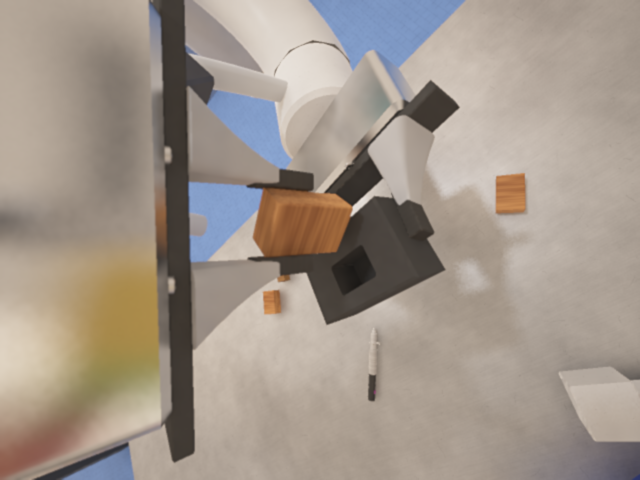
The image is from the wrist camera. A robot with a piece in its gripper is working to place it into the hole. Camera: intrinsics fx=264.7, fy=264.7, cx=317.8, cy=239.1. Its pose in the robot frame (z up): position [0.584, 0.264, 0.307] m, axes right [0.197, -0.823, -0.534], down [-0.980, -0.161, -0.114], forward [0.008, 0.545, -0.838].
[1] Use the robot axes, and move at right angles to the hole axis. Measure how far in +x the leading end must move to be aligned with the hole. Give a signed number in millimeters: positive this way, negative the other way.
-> -20.7
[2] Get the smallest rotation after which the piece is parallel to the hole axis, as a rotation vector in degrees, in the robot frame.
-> [5, 0, 1]
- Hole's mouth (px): (351, 271)
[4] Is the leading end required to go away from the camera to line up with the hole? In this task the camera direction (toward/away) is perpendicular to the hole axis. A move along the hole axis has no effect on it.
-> No
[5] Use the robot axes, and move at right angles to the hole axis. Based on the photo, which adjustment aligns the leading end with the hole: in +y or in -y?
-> -y
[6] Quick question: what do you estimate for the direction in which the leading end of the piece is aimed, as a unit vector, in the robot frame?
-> [0.19, -0.34, -0.92]
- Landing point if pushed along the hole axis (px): (345, 223)
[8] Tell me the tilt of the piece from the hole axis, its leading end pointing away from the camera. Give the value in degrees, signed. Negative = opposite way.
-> -5
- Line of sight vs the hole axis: 42°
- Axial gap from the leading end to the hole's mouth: 6.7 mm
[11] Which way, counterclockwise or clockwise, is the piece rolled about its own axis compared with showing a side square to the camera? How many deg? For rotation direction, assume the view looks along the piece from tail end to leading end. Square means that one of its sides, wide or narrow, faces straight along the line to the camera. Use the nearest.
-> Clockwise, 29°
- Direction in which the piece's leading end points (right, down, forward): [0.81, -0.03, 0.59]
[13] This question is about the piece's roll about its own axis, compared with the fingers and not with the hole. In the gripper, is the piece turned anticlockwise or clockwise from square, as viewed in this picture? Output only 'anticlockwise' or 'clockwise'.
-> clockwise
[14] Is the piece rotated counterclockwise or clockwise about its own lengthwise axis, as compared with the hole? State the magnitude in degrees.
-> Counterclockwise, 27°
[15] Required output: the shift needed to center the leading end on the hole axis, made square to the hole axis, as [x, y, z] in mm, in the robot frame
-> [-20.7, -6.5, -2.6]
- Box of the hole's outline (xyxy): [330, 243, 377, 296]
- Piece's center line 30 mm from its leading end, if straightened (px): (276, 223)
